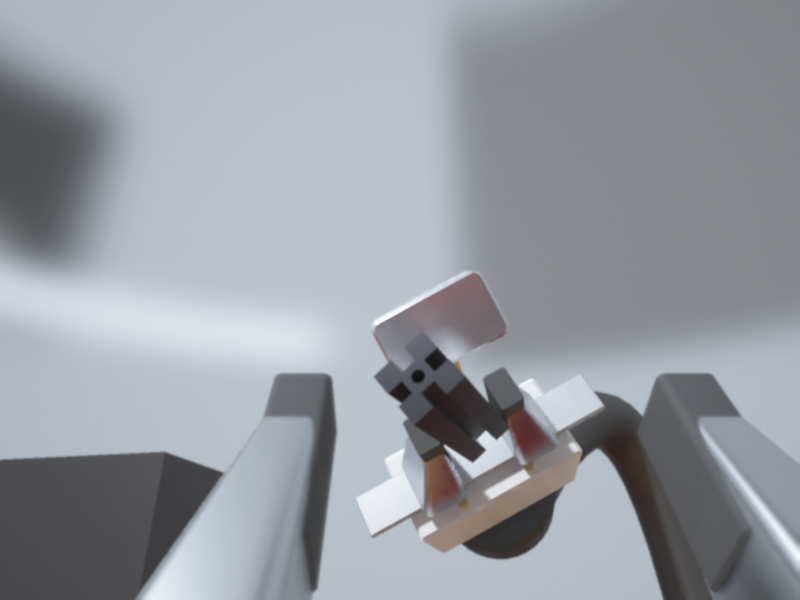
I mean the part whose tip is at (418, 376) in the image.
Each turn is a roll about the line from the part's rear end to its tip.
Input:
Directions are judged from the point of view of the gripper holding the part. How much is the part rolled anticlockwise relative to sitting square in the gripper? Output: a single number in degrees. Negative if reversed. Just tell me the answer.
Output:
-12
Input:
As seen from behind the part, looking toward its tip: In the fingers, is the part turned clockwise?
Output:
yes
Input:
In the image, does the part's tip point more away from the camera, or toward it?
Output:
toward
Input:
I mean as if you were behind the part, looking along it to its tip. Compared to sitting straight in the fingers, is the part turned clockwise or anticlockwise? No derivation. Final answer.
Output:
clockwise
